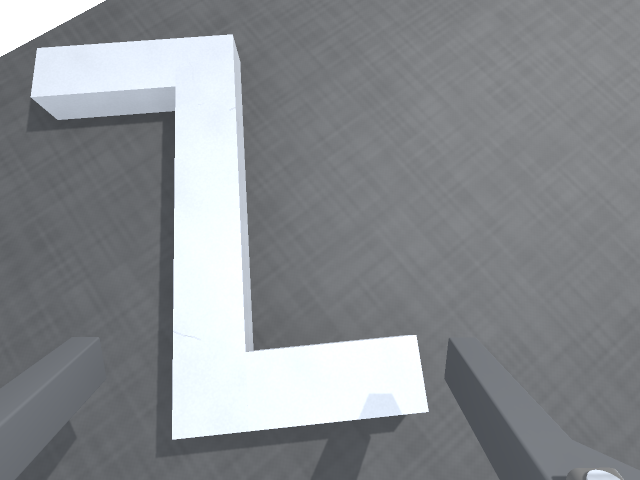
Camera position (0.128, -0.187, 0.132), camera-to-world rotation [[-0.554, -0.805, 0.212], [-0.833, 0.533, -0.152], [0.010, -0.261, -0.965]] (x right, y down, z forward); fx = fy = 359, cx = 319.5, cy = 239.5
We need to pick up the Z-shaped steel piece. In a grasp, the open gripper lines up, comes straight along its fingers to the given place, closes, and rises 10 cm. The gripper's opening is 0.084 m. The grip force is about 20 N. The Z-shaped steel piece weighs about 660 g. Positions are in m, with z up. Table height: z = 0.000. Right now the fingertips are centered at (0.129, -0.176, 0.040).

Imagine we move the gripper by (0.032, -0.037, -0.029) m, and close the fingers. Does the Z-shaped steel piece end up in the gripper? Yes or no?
No
